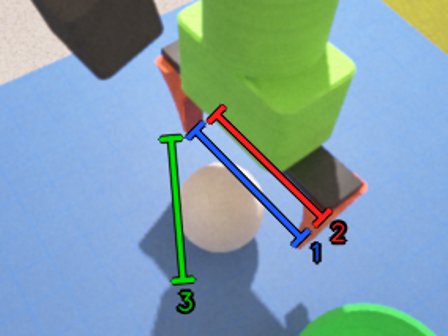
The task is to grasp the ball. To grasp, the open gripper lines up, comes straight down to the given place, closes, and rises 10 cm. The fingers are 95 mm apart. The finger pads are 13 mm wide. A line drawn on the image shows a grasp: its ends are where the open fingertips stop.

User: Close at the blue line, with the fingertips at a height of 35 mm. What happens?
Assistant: It slips out of the fingers as they lift.
